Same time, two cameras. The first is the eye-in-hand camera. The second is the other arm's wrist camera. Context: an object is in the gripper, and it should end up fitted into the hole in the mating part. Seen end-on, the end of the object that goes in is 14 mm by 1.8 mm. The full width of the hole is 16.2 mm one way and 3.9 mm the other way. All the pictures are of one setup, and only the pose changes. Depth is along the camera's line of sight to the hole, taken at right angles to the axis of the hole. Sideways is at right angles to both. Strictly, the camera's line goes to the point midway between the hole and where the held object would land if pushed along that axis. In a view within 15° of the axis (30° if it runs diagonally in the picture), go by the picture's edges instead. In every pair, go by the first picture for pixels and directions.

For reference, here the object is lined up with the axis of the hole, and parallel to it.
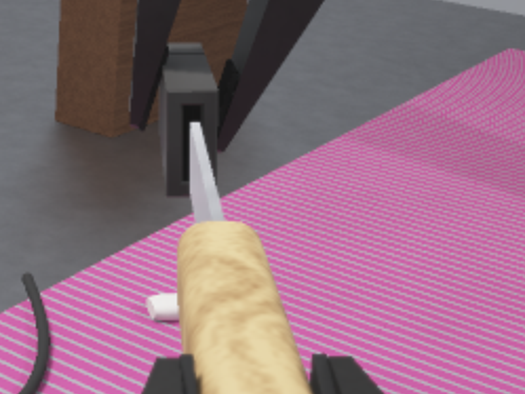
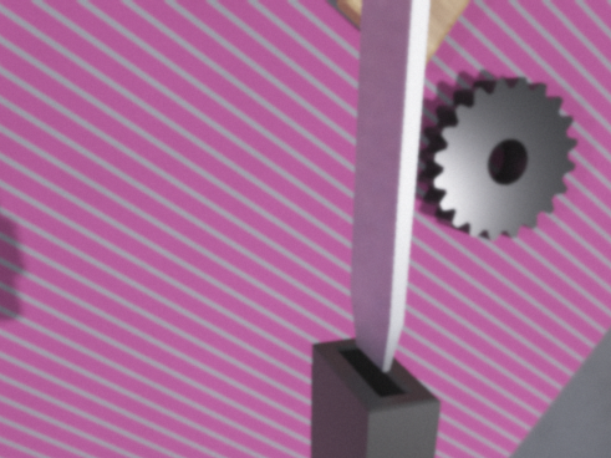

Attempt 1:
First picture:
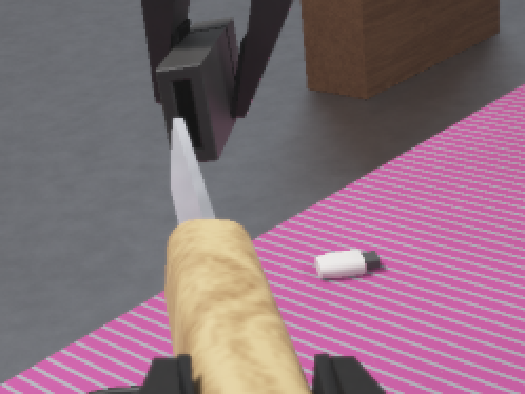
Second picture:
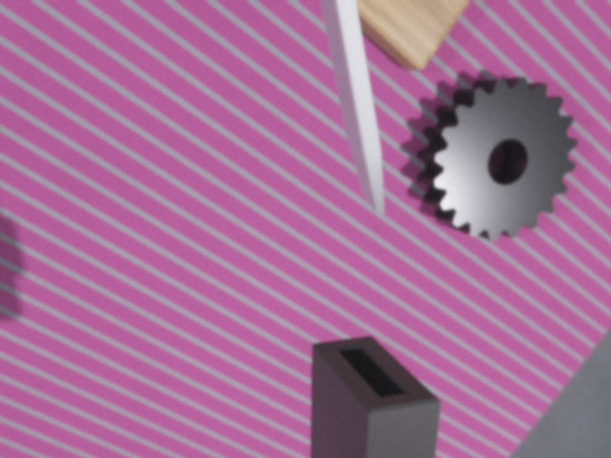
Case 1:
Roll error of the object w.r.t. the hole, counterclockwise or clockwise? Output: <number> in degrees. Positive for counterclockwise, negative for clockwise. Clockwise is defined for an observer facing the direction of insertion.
-13
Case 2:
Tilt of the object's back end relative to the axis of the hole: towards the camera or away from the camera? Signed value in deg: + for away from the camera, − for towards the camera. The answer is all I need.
-9
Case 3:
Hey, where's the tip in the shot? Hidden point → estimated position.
(173, 142)
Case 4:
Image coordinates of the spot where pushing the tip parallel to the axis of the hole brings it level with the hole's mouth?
(192, 111)
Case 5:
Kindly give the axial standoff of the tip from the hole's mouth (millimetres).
24
